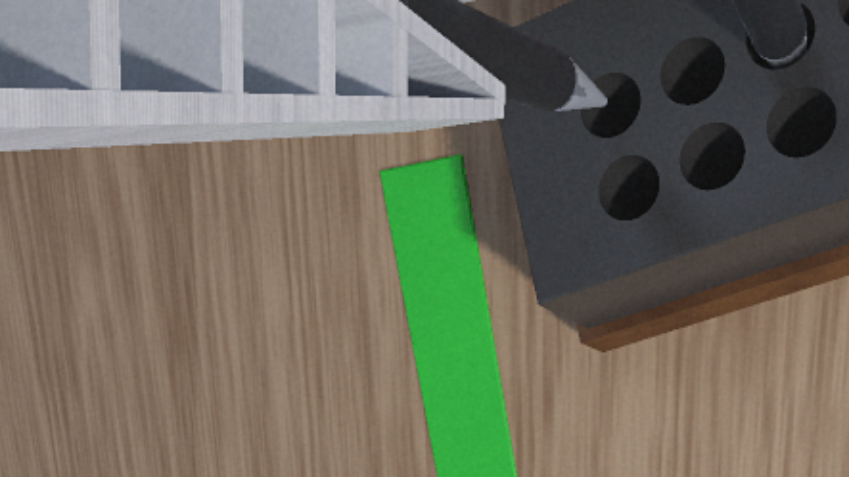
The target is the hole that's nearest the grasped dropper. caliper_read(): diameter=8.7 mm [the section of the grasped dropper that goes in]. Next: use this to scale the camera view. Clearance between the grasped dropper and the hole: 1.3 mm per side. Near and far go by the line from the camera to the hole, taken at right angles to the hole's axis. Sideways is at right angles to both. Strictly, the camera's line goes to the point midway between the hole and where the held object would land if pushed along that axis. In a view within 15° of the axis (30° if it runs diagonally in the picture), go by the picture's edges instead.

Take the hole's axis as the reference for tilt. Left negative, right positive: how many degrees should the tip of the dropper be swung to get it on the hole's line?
-9°
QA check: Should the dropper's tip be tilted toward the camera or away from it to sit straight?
The tip should be tilted 10° toward the camera.
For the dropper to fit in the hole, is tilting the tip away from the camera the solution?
No
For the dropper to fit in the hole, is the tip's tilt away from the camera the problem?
Yes
